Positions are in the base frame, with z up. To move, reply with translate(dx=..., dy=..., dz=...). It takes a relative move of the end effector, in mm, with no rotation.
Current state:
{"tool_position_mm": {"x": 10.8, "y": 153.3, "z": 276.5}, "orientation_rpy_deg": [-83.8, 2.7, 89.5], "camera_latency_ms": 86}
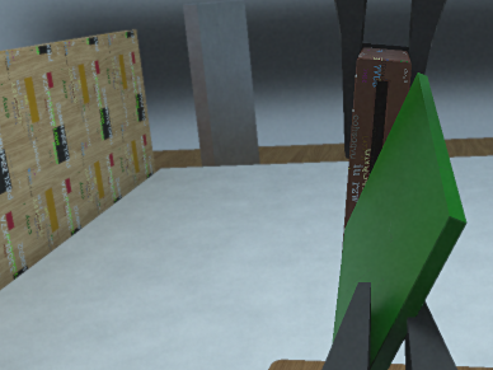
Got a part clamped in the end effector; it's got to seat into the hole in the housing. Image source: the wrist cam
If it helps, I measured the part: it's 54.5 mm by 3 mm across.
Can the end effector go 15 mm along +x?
translate(dx=15.0, dy=0.0, dz=0.0)
